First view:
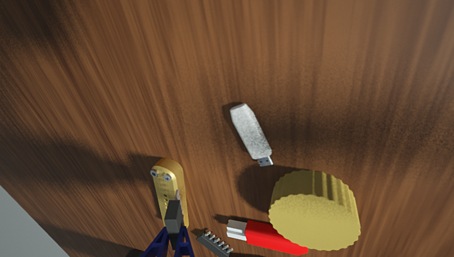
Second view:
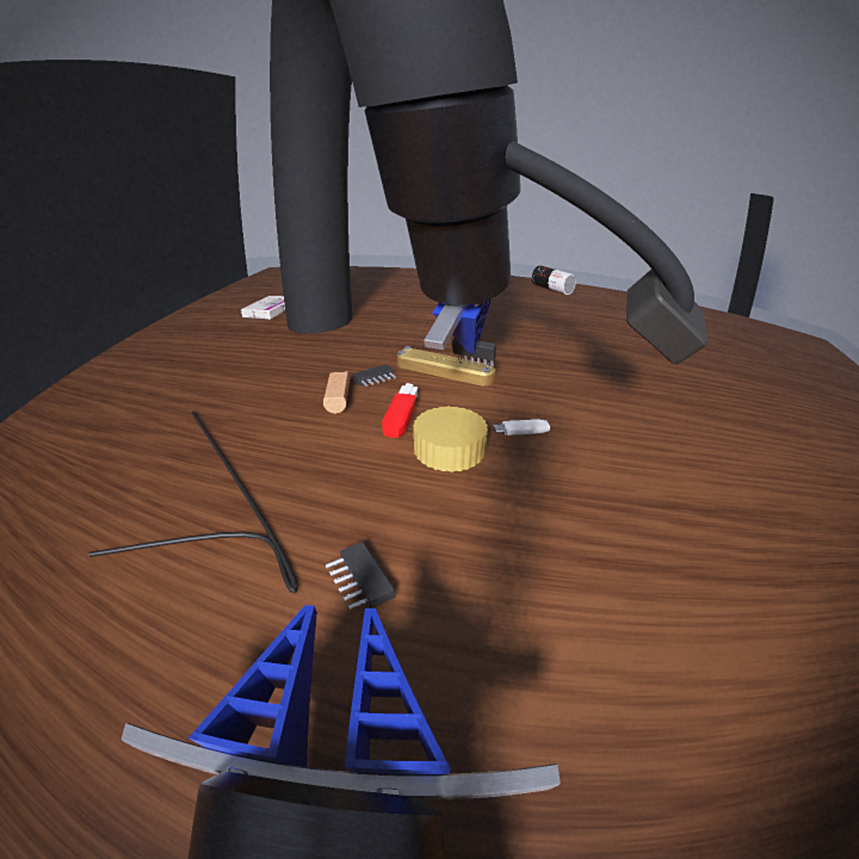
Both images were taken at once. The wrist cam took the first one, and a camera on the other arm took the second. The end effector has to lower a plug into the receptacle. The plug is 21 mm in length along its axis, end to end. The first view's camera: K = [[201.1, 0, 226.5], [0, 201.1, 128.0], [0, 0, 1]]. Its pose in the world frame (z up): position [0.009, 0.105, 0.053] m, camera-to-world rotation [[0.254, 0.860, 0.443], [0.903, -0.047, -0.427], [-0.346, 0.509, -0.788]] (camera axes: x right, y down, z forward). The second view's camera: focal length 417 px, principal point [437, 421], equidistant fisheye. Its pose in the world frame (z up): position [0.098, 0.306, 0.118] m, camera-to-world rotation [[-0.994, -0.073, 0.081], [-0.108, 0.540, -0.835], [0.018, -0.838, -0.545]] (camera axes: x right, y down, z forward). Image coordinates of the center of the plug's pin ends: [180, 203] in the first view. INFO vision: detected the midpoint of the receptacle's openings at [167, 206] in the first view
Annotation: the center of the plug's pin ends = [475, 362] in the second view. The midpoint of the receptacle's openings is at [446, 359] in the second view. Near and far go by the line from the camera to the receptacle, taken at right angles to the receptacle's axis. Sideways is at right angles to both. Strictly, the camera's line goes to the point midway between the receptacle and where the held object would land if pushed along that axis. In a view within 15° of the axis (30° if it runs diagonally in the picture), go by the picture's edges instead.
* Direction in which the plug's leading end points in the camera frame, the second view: [0.15, 0.60, 0.79]
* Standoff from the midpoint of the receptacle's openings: 14.0 mm

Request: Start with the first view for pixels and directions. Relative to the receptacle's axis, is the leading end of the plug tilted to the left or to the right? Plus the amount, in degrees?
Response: 20° left

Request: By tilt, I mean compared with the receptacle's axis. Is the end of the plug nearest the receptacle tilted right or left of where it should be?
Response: left
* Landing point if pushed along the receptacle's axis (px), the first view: [191, 187]
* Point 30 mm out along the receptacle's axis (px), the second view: [447, 325]
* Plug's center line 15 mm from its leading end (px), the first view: [175, 226]

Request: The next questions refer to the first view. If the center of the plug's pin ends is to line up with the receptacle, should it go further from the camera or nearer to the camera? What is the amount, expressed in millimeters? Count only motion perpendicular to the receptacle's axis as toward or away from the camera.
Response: 40.6 mm further

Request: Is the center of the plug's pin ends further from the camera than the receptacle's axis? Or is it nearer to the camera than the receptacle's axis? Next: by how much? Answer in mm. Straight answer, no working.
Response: 40.6 mm nearer
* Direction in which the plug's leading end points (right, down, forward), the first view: [-0.03, -0.56, 0.82]
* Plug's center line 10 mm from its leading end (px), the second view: [474, 353]
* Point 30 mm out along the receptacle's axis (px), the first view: [142, 241]
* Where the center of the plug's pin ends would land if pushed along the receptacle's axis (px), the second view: [474, 379]

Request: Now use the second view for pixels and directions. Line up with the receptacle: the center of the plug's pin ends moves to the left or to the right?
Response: Left

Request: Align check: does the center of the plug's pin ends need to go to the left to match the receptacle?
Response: Yes
